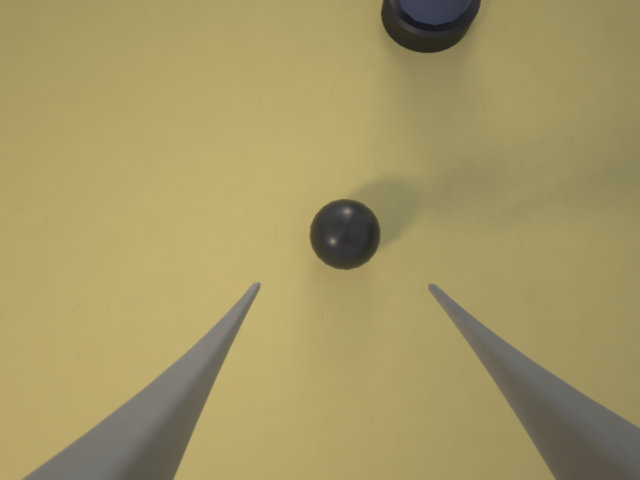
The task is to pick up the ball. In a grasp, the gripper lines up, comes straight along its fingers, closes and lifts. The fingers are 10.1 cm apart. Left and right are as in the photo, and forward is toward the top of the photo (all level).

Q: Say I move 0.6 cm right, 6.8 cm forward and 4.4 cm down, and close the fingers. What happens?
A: It slips out as the fingers close.

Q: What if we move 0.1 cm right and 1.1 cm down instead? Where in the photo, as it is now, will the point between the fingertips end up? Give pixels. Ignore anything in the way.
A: (344, 285)

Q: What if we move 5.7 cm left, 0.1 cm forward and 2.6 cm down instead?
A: (260, 284)

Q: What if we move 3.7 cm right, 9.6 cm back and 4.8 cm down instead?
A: (392, 419)

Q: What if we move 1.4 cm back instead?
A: (344, 309)
